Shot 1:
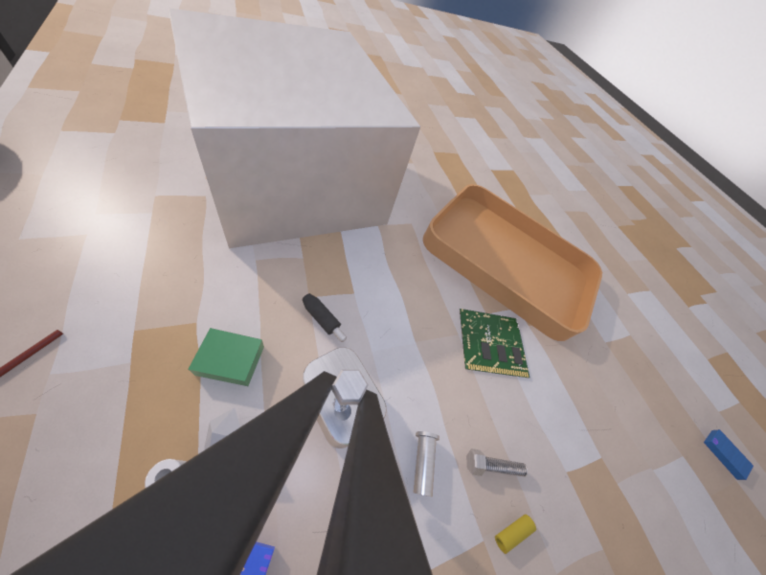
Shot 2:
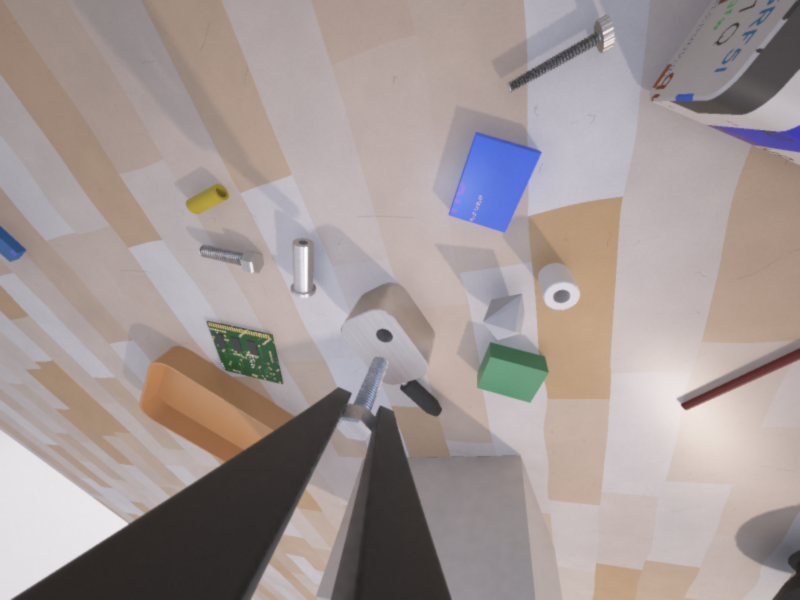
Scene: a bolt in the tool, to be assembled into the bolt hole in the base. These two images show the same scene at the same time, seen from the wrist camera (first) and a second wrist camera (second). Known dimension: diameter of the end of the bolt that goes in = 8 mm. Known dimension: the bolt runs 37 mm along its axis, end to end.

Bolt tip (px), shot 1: (340, 403)
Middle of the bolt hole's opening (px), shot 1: (343, 411)
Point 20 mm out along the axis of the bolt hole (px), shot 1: (347, 404)
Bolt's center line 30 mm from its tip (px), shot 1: (348, 389)
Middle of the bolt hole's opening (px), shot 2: (384, 335)
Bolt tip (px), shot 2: (380, 362)
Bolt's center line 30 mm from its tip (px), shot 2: (359, 414)
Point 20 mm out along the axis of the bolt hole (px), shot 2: (373, 361)
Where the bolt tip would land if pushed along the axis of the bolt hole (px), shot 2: (390, 337)
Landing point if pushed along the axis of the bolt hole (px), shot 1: (336, 410)

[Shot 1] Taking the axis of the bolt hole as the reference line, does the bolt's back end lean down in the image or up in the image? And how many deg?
0°

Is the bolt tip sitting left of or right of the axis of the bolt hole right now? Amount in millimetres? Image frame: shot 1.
Left, 3.5 mm

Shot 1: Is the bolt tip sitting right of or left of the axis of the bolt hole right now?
Left
